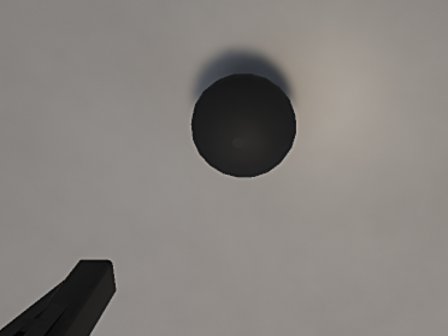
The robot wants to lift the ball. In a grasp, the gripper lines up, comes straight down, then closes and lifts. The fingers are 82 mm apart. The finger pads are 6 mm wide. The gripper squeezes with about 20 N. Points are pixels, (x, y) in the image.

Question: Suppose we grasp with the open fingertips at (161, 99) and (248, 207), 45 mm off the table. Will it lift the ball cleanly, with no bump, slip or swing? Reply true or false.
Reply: false
